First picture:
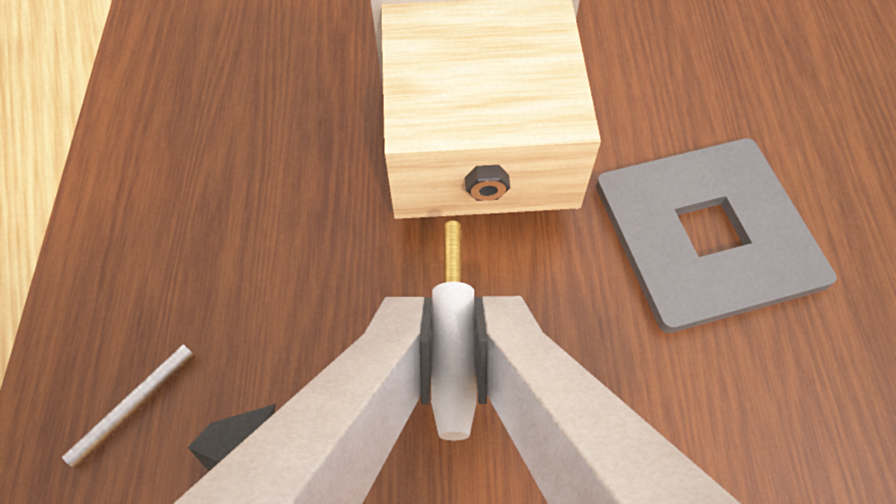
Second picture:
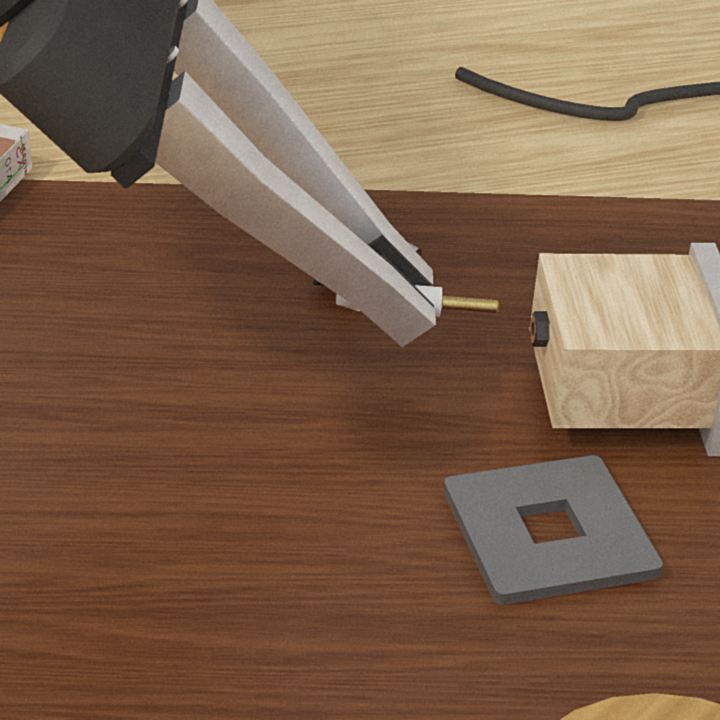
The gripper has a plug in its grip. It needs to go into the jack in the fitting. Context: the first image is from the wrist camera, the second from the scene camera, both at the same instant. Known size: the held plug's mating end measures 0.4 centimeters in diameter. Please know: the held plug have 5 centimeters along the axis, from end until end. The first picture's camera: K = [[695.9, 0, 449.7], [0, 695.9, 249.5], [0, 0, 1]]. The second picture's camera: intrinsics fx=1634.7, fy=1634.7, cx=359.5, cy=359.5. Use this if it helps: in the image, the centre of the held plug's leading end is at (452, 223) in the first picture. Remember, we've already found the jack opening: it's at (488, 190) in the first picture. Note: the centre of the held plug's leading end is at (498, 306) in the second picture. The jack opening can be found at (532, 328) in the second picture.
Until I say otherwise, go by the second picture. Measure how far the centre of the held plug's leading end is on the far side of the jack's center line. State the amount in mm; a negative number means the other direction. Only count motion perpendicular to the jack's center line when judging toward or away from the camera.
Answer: 6.6
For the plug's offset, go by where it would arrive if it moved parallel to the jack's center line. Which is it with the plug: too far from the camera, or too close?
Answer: Too far from the camera, 6.6 mm.
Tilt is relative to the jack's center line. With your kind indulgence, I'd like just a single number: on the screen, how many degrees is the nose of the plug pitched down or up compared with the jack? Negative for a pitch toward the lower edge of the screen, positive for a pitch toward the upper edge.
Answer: -4°
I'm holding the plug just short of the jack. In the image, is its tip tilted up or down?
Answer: Down
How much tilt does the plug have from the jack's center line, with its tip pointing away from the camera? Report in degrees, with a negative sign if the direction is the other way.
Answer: -1
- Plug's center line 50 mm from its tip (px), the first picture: (454, 435)
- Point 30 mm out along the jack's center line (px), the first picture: (500, 303)
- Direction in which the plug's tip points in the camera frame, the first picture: [0.00, -0.86, 0.51]
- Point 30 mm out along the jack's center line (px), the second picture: (435, 328)
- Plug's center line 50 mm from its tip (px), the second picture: (336, 294)
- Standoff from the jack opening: 9.7 mm
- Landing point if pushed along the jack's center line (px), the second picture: (529, 306)
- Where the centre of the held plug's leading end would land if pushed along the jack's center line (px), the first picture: (450, 189)
